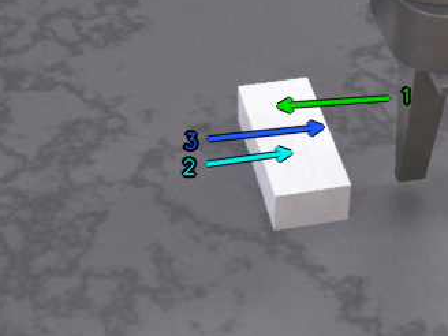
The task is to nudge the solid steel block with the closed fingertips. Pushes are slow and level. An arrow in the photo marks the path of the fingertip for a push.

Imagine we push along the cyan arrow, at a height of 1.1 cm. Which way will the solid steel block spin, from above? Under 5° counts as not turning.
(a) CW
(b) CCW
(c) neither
c
